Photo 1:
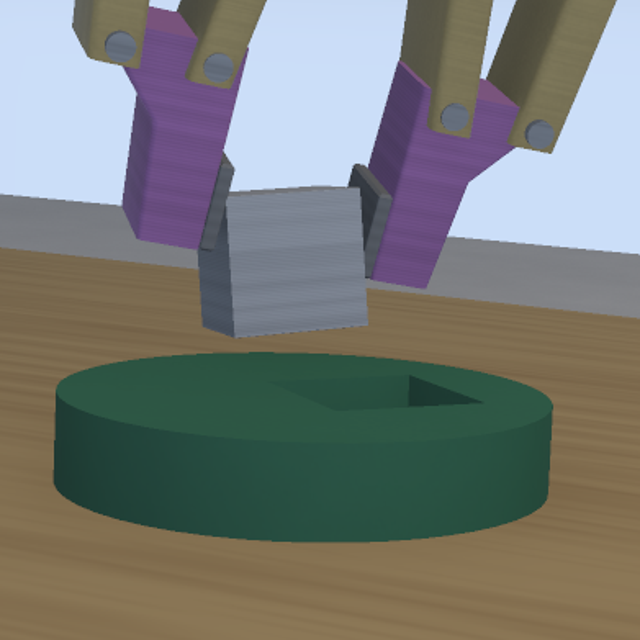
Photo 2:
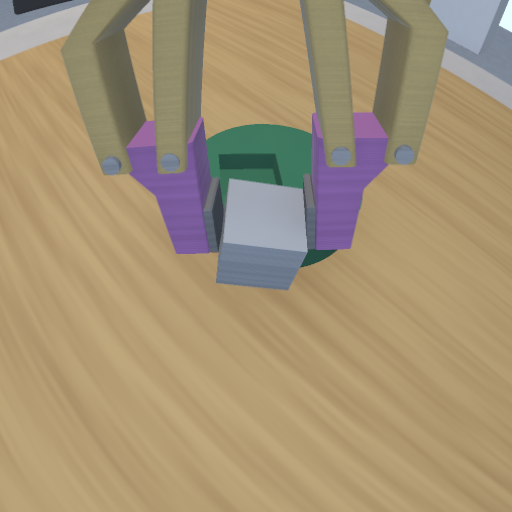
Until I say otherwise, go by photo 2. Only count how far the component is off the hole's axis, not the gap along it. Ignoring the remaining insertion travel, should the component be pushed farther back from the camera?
Yes.
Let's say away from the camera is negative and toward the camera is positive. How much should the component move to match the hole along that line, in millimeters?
-42.1 mm
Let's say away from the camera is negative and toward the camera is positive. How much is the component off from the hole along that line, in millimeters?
+42.1 mm
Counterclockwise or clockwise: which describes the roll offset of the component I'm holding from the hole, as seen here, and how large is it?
Clockwise, 8°.
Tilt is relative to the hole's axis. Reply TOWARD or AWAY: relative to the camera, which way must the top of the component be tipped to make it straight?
AWAY
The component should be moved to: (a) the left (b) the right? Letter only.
a
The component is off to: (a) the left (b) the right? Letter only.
b
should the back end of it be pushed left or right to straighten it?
left
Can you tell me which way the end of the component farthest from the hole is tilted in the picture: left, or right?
Right
